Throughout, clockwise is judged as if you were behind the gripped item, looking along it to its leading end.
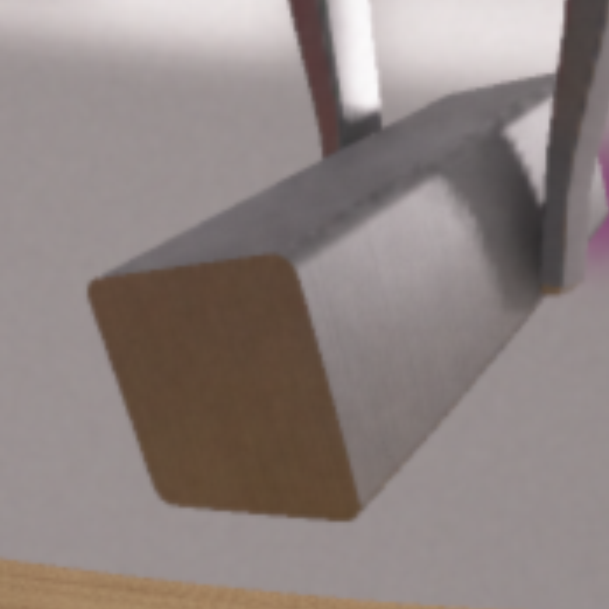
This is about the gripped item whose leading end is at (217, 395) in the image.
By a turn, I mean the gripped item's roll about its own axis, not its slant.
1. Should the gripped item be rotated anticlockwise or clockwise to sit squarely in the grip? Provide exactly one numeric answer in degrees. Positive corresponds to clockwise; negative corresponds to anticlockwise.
-12.0
